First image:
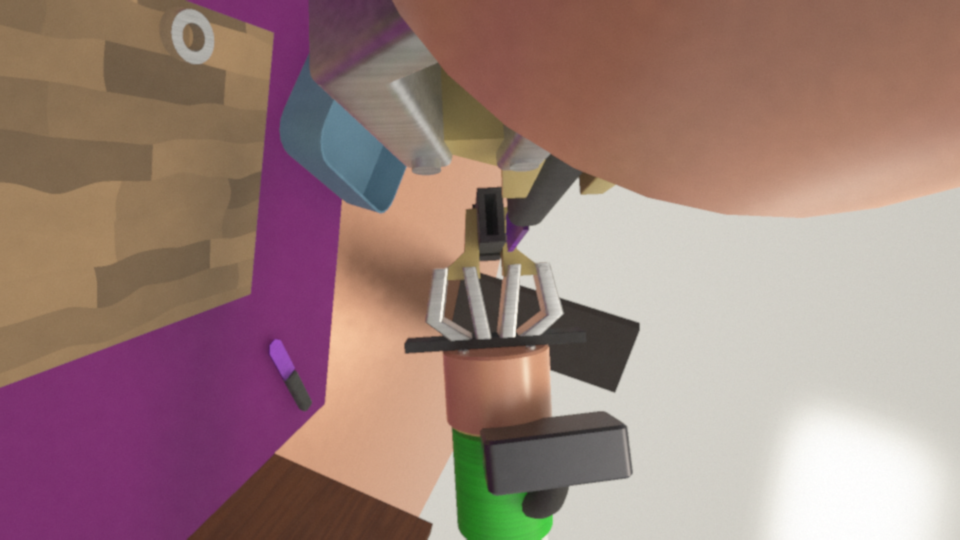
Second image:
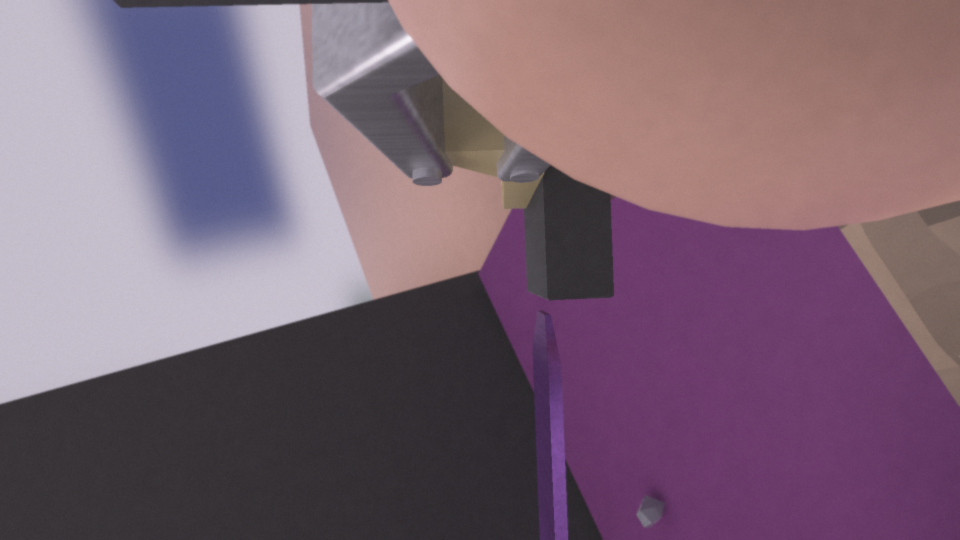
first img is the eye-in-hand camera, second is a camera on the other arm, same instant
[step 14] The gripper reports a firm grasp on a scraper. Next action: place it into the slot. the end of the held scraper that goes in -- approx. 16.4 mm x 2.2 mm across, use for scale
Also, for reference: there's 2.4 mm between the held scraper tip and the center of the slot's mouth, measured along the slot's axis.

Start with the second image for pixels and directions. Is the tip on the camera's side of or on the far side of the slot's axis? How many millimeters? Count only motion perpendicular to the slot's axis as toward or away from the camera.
12 mm to the camera's side

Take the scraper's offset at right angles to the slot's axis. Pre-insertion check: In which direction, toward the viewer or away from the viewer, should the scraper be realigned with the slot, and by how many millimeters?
Away from the viewer, 12 mm

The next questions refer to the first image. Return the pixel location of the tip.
[507, 236]

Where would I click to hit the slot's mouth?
[491, 214]

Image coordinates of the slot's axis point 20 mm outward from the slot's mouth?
[494, 204]

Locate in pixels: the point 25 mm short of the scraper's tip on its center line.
[513, 226]

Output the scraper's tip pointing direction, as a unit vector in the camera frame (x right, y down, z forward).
[-0.03, 0.09, 1.00]

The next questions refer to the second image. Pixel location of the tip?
[543, 312]

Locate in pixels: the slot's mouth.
[564, 294]

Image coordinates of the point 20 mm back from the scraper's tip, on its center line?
[548, 419]

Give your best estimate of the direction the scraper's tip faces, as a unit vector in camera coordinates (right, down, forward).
[-0.04, -1.00, -0.01]

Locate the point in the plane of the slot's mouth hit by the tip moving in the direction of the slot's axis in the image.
[543, 299]

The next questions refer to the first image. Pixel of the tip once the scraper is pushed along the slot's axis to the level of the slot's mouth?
[507, 237]
